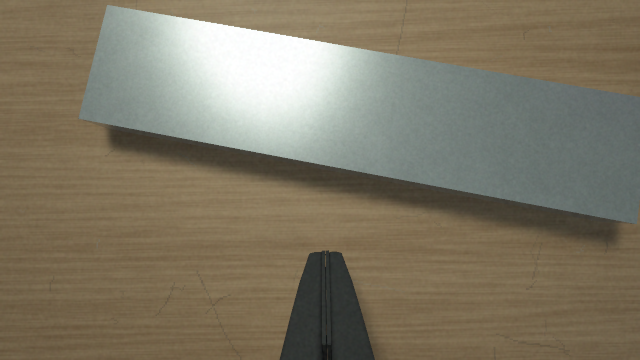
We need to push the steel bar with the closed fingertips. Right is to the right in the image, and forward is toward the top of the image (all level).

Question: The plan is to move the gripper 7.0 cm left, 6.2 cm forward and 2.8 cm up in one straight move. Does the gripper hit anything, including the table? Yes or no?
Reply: No

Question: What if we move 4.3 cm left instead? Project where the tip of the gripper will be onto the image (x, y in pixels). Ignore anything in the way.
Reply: (208, 258)

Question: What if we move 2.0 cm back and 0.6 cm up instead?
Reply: (325, 321)
